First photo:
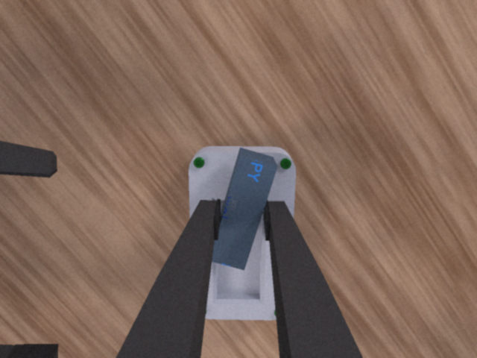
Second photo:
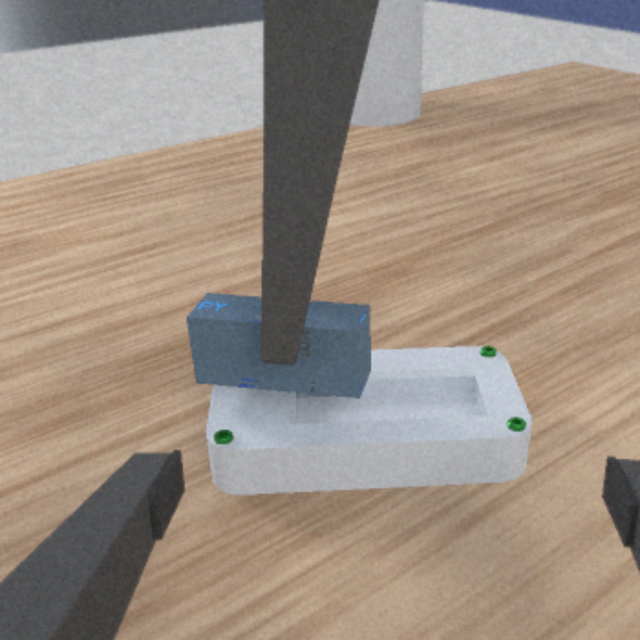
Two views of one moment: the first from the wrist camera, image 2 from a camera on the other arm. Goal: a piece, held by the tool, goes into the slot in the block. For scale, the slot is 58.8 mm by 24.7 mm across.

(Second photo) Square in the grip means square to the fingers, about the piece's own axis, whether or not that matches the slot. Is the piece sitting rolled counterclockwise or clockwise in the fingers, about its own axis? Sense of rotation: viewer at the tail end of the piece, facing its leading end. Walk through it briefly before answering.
Across its leading end, its midline runs from (206, 369) to (365, 384)
Square in the fingers, that would run from (200, 381) to (367, 372)
So it's rolled about 16° clockwise
=> clockwise
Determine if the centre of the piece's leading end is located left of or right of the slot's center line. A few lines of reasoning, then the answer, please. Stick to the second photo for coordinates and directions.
Leading end at (284, 376), slot at (389, 394)
Gap along the axis ≈ 7.0 mm
Pushed straight in, it lands at (286, 396)
Its miss has a component of 103.9 px left
Scale that way ≈ 3.2 px/mm
Offset = 103.9 / 3.2 = 32.5 mm
=> left
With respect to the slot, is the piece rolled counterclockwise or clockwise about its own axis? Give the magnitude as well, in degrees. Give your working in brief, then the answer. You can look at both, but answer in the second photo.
Across its leading end, its midline runs from (206, 369) to (365, 384)
Matched to the slot, that would run from (200, 381) to (367, 372)
So it's rolled about 16° clockwise
=> clockwise, 16 degrees
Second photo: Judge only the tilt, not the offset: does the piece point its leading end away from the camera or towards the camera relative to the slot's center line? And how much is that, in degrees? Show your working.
Leading end at (284, 376)
10 mm back along its center line: (282, 348)
If it were straight, that would be at (282, 348)
The difference has a component of 0.1 px away from the camera
At about 1.63 px/mm, that's 0.1 / 1.63 = 0.1 mm
Its tail end leans asin(0.1 / 10) = 1° that way, so its leading end points towards the camera
=> towards, 1 degree
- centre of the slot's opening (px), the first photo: (238, 253)
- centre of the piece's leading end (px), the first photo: (241, 200)
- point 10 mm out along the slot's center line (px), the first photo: (238, 261)
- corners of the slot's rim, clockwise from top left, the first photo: (215, 201), (263, 201), (260, 301), (216, 300)
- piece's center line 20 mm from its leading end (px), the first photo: (242, 213)
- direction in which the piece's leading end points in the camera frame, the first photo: [0.00, -0.24, 0.97]
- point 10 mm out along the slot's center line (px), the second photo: (390, 366)
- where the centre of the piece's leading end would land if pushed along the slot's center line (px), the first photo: (241, 196)
